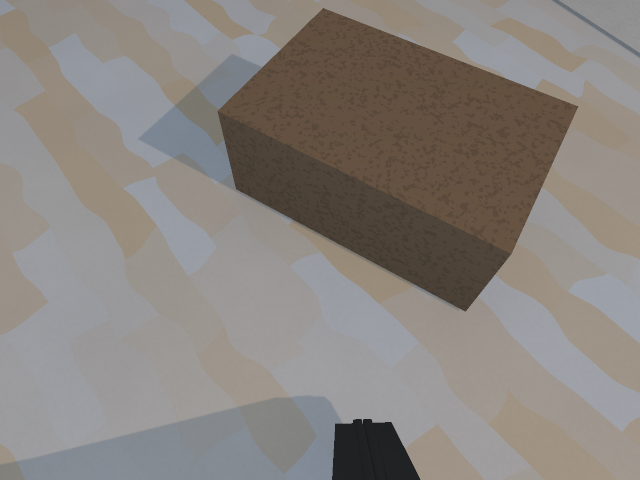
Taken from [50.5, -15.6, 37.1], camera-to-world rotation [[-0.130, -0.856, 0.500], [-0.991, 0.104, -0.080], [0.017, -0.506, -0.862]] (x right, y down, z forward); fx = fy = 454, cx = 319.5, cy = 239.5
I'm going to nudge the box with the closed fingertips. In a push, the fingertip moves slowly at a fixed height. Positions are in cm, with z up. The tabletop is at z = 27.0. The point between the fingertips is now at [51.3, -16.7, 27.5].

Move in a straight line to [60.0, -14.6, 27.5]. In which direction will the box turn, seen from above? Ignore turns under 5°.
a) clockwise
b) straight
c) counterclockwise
a
